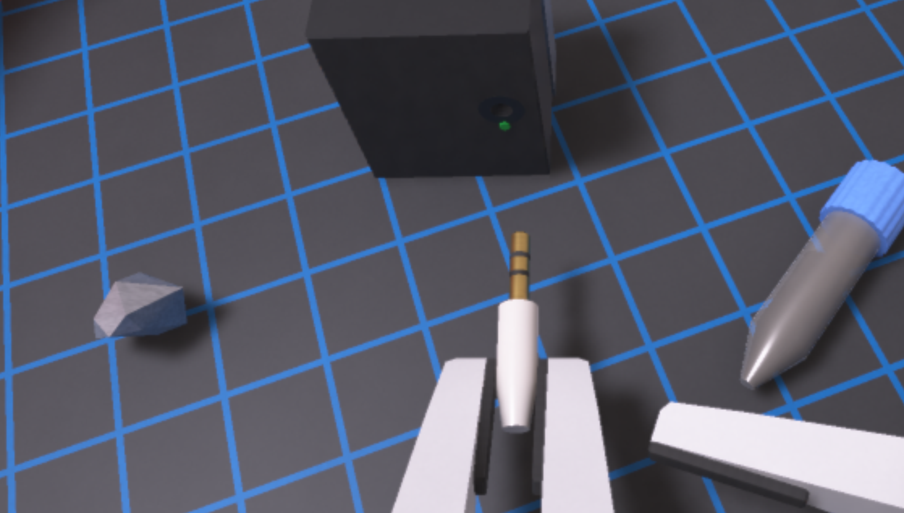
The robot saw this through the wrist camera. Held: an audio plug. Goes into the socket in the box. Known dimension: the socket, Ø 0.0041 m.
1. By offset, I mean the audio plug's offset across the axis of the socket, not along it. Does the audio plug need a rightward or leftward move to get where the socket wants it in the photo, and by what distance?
Leftward, 5 mm

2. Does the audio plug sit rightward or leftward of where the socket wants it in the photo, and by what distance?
Rightward, 5 mm

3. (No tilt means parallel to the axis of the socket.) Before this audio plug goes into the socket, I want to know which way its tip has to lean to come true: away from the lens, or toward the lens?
Toward the lens

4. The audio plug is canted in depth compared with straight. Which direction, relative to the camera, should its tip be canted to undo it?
Toward the camera

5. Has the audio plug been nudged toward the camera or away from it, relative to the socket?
Away from it

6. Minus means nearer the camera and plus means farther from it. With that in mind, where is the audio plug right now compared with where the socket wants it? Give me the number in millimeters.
+4 mm
